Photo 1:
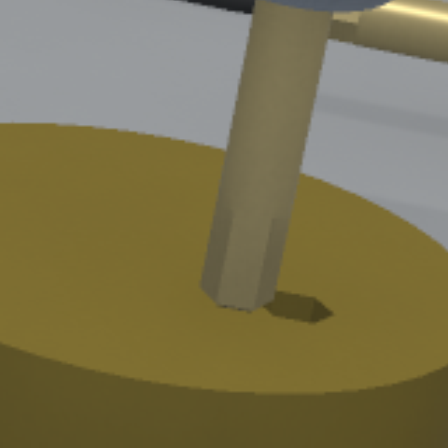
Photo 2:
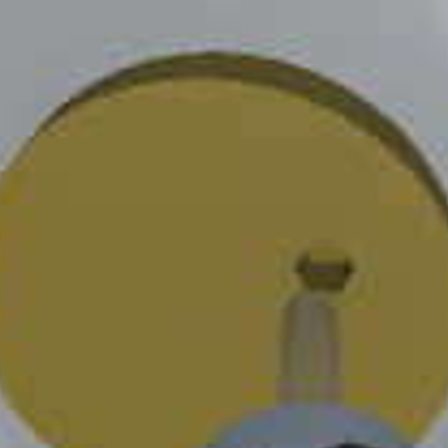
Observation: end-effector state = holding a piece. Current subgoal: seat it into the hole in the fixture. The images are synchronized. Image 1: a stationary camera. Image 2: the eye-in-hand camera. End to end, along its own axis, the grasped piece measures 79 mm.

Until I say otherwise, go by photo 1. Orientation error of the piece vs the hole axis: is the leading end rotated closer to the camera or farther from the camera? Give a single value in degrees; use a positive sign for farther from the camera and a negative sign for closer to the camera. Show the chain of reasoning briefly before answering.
Leading end at [235, 297]
20 mm back along its center line: [275, 102]
If it were straight, that would be at [277, 96]
The difference has a component of 5.1 px closer to the camera
At about 3.44 px/mm, that's 5.1 / 3.44 = 1.5 mm
Its back end leans asin(1.5 / 20) = 4° that way, so its leading end points farther from the camera
Answer: 4

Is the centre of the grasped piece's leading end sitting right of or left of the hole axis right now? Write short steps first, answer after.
Leading end at [235, 297], hole at [294, 306]
Gap along the axis ≈ 0.4 mm
Pushed straight in, it lands at [235, 300]
Its miss has a component of 59.7 px left
Scale that way ≈ 10.57 px/mm
Offset = 59.7 / 10.57 = 5.6 mm
Answer: Left

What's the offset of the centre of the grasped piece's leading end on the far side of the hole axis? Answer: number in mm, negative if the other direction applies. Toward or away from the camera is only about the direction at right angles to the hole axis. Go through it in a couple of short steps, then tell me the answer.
Photo 1: leading end at [235, 297], hole at [294, 306]
Photo 2: leading end at [310, 309], hole at [324, 269]
Let g be the gap along the axis, d the offset away from photo 1's camera, and s the offset to the right in photo 1
s ≈ -5.6 mm
In photo 1 it looks -0.3 mm out along the axis: 0.93 g + 0.36 d = -0.3
In photo 2 it looks -1.2 mm across the axis (right is positive): -0.89 d + 0.46 s = -1.2
Solving: g = 0.3 mm, d = -1.5 mm
Answer: -1.5
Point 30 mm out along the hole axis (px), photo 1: [361, 3]
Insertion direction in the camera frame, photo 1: [-0.16, 0.87, 0.47]
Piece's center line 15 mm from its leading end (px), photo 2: [310, 378]
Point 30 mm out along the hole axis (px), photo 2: [309, 404]
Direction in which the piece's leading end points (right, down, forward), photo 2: [0.00, -0.42, 0.91]
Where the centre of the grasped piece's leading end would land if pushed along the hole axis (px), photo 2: [310, 308]

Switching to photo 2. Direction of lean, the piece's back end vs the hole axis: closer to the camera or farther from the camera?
Farther

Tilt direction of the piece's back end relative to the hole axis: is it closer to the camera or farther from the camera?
Farther
